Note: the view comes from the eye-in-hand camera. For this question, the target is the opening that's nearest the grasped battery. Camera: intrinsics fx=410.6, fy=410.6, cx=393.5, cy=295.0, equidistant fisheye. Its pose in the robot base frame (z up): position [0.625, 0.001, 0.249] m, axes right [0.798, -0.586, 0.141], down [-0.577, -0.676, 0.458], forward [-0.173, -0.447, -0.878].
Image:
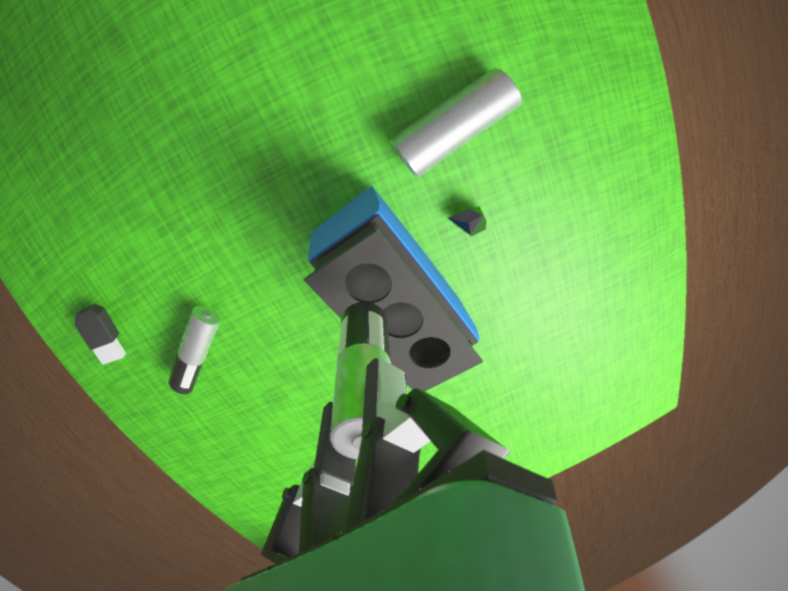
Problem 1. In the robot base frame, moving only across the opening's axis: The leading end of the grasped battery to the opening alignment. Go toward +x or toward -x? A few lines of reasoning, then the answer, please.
Move to the right ≈ 0.2 mm, along [0.72, -0.68, 0.13]
Move further from the camera ≈ -6.7 mm, along [-0.67, -0.73, -0.12]
x: 0.2 × 0.72 + -6.7 × -0.67 = 4.6 mm
Answer: +x
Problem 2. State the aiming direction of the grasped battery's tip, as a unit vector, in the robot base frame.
[0.08, -0.03, -1.00]
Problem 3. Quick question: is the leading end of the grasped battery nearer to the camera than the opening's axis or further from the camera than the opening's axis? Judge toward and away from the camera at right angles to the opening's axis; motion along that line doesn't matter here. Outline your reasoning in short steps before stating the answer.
Tip at (364,321), opening at (368,284)
Gap along the axis ≈ 21.2 mm
Pushed straight in, it lands at (366,295)
Its miss has a component of 11.6 px further from the camera
Scale that way ≈ 1.72 px/mm
Offset = 11.6 / 1.72 = 6.7 mm
Answer: Further
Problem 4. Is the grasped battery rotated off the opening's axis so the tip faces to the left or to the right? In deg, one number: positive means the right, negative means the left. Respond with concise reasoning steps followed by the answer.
Tip at (364,321)
50 mm back along its center line: (363,397)
If it were straight, that would be at (356,405)
The difference has a component of 6.6 px to the right
At about 2.82 px/mm, that's 6.6 / 2.82 = 2.3 mm
Its rear end leans asin(2.3 / 50) = 3° that way, so its tip points to the left
Answer: -3
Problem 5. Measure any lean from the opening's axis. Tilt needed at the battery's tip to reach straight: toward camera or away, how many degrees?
Toward, 5°
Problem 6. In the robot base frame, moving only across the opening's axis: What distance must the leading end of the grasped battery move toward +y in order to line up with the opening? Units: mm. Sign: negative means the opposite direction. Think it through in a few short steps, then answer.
Move to the right ≈ 0.2 mm, along [0.72, -0.68, 0.13]
Move further from the camera ≈ -6.7 mm, along [-0.67, -0.73, -0.12]
y: 0.2 × -0.68 + -6.7 × -0.73 = 4.8 mm
Answer: 4.8
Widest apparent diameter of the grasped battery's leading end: 46 px
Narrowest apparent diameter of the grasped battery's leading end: 39 px
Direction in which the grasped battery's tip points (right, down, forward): [-0.06, -0.48, 0.87]
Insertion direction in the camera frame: [0.00, -0.55, 0.83]
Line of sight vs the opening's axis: 32 degrees
